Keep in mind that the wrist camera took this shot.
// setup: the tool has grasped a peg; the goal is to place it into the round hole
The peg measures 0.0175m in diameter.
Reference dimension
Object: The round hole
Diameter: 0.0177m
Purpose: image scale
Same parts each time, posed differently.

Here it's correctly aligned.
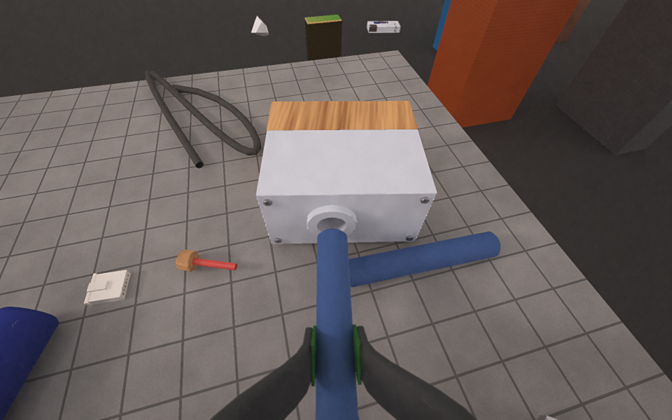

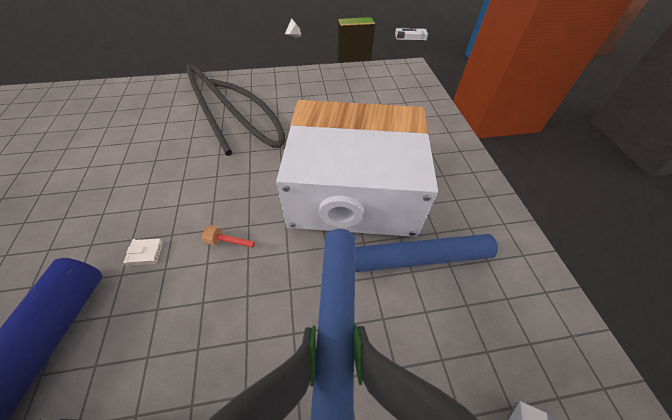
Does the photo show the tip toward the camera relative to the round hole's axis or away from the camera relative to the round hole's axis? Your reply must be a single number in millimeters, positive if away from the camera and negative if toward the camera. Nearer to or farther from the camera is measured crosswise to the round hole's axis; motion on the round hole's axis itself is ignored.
-11.7
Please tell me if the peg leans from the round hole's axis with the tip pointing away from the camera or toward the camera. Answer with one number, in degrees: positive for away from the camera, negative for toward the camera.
0
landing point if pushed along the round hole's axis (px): x=342, y=204
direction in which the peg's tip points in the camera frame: [0.05, -0.80, 0.60]

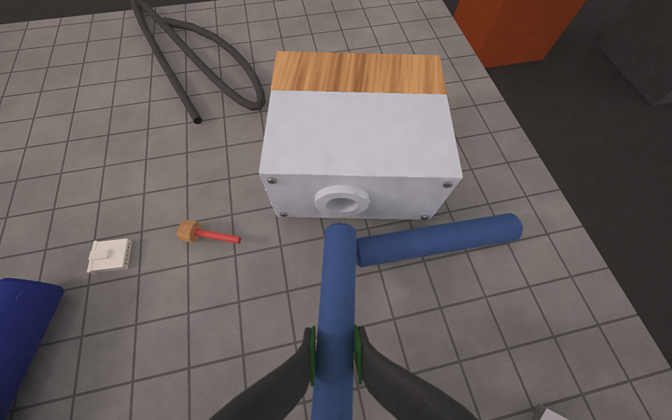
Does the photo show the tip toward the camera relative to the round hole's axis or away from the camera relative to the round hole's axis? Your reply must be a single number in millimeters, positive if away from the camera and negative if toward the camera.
7.6
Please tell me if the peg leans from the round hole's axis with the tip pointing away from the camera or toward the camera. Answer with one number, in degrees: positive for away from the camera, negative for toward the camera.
2
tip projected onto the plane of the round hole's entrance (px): x=341, y=211
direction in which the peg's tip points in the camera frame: [0.05, -0.89, 0.46]

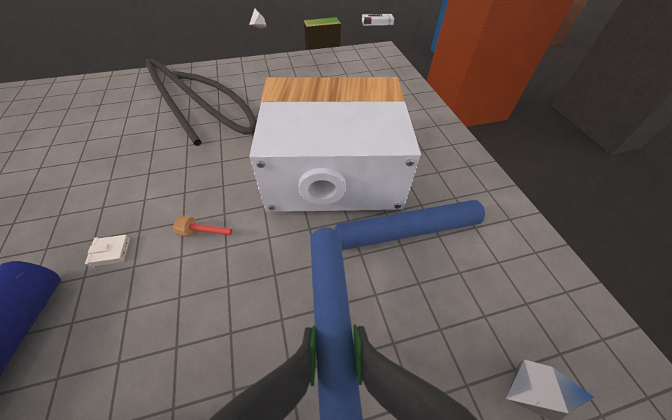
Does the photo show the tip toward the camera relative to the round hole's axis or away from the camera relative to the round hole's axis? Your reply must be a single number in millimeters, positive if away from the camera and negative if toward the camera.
5.3
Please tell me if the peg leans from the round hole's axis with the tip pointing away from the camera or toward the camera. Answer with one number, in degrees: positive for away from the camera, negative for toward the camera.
-2
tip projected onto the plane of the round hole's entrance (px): x=324, y=195
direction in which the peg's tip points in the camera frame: [-0.10, -0.81, 0.57]
